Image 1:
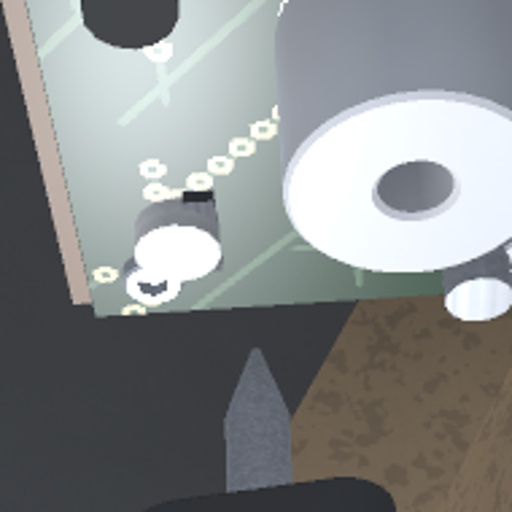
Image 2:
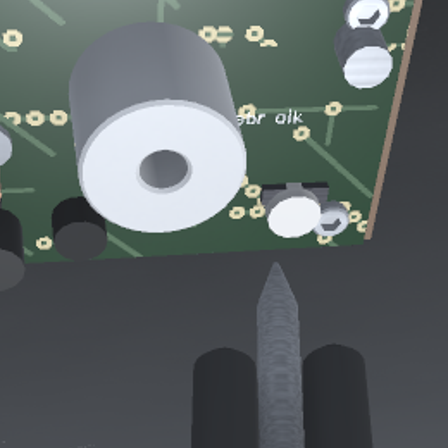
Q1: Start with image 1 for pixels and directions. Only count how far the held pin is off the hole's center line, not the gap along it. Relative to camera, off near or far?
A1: Far

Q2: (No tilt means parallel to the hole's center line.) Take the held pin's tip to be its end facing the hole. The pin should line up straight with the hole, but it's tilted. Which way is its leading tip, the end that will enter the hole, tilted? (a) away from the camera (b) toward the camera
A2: a

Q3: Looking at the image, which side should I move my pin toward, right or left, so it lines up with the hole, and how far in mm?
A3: Right, 12 mm

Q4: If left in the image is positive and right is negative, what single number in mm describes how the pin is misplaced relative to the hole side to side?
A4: +12 mm
